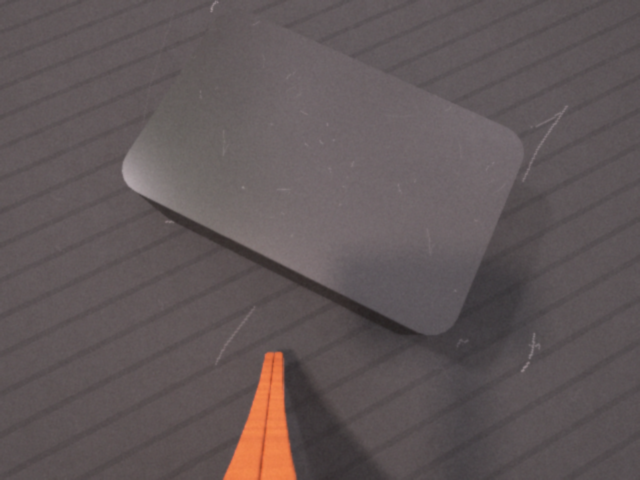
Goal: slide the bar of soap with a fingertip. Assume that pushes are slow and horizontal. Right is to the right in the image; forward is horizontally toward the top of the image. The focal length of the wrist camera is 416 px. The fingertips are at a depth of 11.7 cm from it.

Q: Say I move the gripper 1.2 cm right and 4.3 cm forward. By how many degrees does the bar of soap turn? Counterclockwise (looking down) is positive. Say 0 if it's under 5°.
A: 0
